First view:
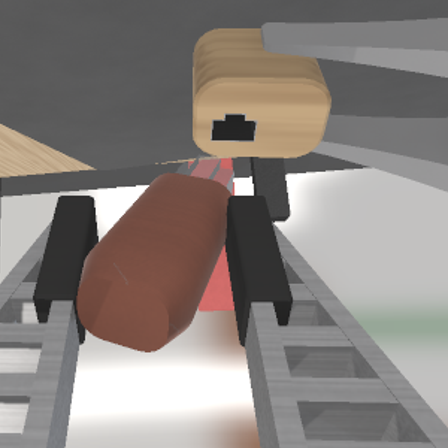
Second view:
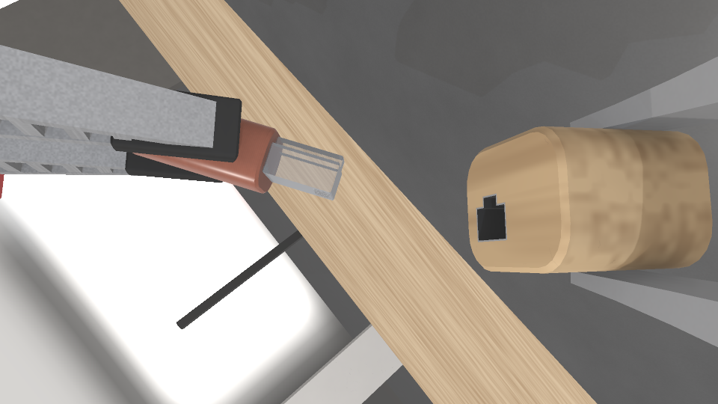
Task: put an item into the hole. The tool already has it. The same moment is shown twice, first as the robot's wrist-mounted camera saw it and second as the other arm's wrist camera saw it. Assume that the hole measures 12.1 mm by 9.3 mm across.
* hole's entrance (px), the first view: [233, 130]
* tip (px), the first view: [208, 178]
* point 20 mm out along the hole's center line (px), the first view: [238, 177]
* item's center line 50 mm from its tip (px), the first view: [126, 307]
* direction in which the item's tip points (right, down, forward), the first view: [0.36, -0.32, 0.88]
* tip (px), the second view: [336, 182]
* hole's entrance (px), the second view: [490, 223]
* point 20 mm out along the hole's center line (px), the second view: [402, 224]
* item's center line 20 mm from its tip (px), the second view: [249, 156]
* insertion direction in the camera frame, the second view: [0.97, 0.00, 0.25]
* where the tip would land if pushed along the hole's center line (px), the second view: [470, 183]
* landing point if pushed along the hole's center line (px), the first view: [205, 101]

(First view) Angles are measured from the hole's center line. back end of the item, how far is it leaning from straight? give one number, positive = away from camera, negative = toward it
-21°

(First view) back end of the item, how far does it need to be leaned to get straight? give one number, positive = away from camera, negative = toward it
+21°

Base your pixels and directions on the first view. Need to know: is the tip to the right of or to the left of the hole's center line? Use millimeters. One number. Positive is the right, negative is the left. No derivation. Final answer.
-7.2

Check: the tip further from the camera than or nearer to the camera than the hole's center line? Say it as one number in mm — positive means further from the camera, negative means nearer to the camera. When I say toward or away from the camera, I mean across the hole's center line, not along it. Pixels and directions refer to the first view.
-10.7

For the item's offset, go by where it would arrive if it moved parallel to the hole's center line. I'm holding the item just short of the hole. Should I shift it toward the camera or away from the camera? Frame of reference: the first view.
I should shift it away from the camera.
